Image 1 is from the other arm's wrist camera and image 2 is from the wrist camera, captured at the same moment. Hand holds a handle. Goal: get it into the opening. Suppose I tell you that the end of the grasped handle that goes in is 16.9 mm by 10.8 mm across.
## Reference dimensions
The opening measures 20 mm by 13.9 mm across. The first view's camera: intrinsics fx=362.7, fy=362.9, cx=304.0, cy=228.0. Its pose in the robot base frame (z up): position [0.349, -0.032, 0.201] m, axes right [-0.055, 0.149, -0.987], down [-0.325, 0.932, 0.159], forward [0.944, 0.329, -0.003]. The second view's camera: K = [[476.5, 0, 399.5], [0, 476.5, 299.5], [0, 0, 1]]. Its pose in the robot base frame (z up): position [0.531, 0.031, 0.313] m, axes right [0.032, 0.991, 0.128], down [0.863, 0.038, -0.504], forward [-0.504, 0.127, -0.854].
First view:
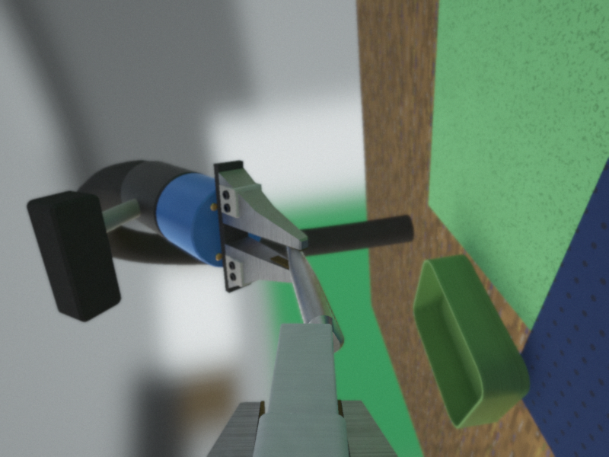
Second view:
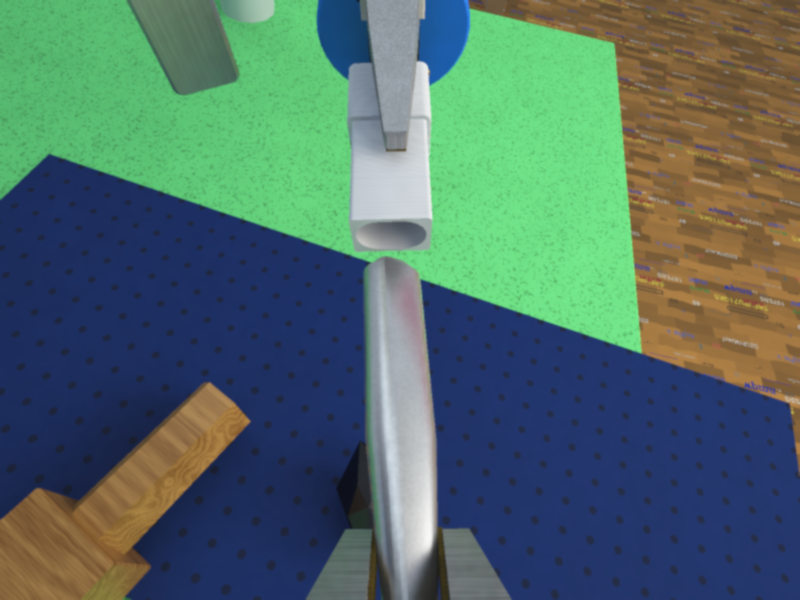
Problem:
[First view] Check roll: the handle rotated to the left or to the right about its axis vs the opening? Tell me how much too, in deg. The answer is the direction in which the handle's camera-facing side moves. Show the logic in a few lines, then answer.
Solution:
Across its leading end, its midline runs from (320,346) to (336,337)
Matched to the opening, that would run from (318,342) to (337,341)
So it's rolled about 28° to the left
Answer: left, 28°

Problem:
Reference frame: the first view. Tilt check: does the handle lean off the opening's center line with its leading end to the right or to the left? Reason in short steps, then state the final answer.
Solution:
Leading end at (328,342)
50 mm back along its center line: (305,278)
If it were straight, that would be at (324,274)
The difference has a component of 19.8 px to the left
At about 2.13 px/mm, that's 19.8 / 2.13 = 9.3 mm
Its rear end leans asin(9.3 / 50) = 11° that way, so its leading end points to the right
Answer: right

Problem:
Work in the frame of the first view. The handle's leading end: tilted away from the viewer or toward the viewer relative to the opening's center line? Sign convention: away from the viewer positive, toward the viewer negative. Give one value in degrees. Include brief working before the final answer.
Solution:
Leading end at (328,342)
50 mm back along its center line: (305,278)
If it were straight, that would be at (324,274)
The difference has a component of 3.2 px away from the viewer
At about 1.91 px/mm, that's 3.2 / 1.91 = 1.7 mm
Its rear end leans asin(1.7 / 50) = 2° that way, so its leading end points toward the viewer
Answer: -2

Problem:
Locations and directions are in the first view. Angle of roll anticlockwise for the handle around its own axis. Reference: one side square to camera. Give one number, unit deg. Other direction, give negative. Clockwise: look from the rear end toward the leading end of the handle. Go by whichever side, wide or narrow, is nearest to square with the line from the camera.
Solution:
-10

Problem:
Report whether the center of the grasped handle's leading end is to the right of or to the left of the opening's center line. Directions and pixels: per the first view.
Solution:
right

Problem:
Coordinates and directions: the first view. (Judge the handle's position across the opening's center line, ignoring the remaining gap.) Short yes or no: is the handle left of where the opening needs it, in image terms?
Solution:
No

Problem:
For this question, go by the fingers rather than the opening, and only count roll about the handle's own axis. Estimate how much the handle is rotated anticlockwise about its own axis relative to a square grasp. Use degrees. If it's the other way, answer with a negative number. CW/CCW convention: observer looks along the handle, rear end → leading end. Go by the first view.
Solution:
-28

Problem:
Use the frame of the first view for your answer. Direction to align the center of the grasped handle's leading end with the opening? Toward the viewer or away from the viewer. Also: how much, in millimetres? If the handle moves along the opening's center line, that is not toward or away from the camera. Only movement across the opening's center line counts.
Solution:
away, 0.2 mm
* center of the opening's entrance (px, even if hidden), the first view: (306,352)
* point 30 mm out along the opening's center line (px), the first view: (308,303)
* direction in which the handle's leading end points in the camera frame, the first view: [0.16, 0.30, -0.94]
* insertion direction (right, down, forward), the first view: [-0.03, 0.34, -0.94]
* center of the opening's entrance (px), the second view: (391,235)
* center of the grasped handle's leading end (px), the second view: (391,265)
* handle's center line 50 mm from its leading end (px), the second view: (400,430)
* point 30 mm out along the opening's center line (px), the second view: (392,334)
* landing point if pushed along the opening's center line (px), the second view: (391,249)
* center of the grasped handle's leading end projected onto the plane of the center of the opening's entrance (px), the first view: (328,352)

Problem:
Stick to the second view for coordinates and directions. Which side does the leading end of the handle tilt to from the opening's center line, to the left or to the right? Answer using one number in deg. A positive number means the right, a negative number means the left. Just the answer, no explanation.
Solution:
-2

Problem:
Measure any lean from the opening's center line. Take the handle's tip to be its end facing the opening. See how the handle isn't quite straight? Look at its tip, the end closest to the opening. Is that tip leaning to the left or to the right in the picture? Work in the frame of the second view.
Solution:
Left

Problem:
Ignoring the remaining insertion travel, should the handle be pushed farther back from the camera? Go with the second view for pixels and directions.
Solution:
No.

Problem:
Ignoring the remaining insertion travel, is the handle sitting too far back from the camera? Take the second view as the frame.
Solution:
Yes.
